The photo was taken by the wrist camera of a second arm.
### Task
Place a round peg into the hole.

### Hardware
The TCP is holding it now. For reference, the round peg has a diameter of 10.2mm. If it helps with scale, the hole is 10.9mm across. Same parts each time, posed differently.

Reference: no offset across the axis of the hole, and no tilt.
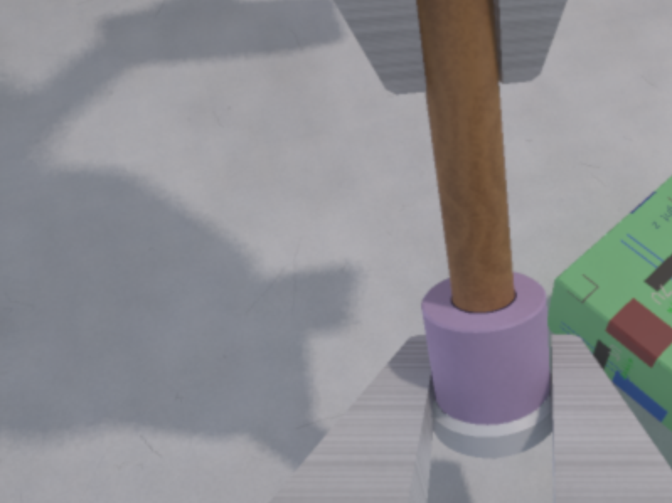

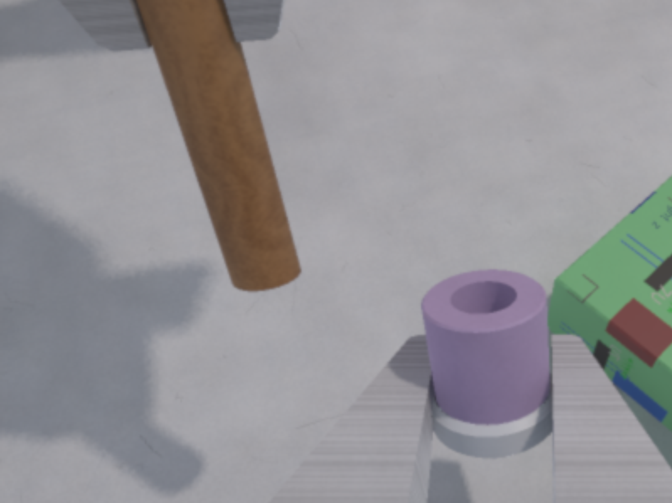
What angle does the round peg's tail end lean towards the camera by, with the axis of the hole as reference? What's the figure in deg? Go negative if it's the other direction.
0
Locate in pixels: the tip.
(267, 275)
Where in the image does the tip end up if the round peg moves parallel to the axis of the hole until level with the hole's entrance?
(279, 316)

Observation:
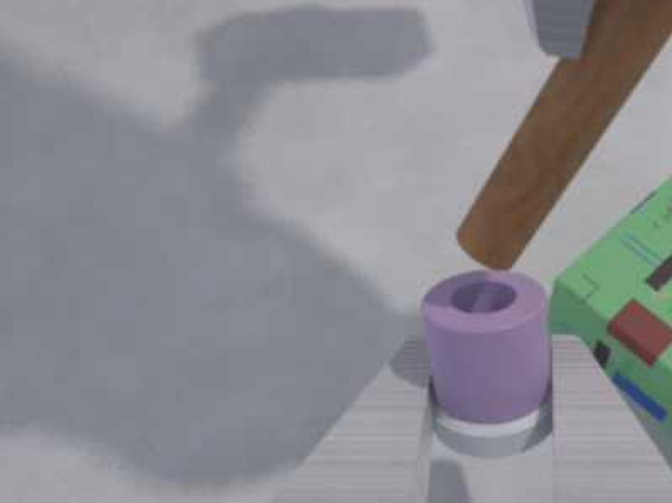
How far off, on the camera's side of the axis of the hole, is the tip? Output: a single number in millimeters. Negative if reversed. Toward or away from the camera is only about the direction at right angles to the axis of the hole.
1.3
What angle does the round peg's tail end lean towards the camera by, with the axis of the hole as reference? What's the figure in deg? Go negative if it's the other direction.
11
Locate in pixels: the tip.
(485, 247)
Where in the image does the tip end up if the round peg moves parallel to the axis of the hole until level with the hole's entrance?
(490, 300)

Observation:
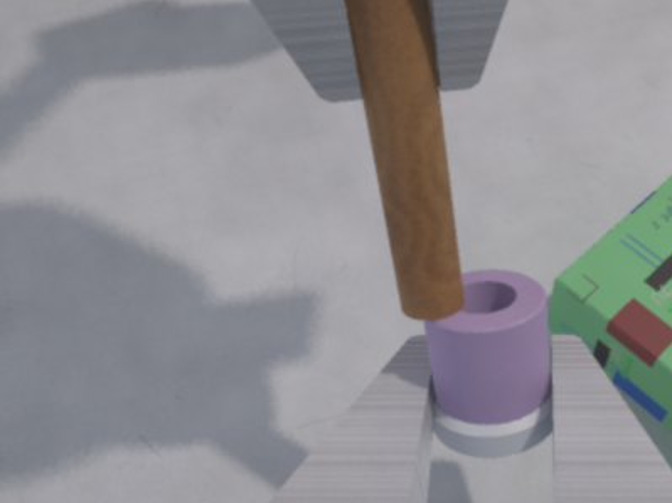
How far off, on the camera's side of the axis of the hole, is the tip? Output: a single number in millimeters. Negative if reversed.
0.7
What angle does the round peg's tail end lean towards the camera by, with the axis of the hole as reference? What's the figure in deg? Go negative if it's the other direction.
0
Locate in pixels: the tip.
(433, 304)
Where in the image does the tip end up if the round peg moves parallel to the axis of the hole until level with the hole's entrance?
(433, 305)

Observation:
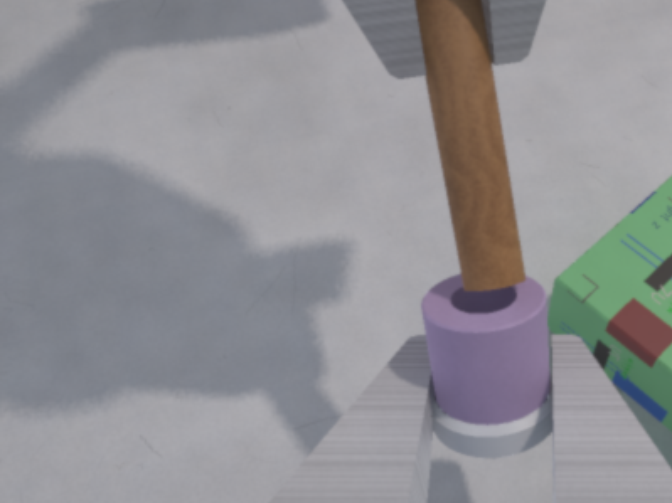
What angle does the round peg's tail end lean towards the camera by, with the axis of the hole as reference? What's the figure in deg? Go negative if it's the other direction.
-20
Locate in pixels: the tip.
(495, 284)
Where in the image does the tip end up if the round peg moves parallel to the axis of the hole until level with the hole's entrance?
(496, 296)

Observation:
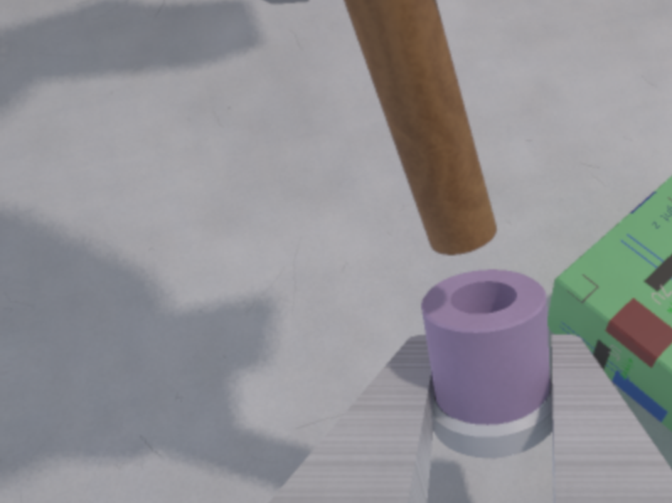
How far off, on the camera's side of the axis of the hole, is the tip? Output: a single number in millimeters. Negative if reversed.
4.3
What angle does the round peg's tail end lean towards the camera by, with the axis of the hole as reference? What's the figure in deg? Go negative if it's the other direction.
7
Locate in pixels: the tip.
(463, 235)
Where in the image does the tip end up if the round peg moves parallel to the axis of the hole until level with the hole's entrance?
(472, 311)
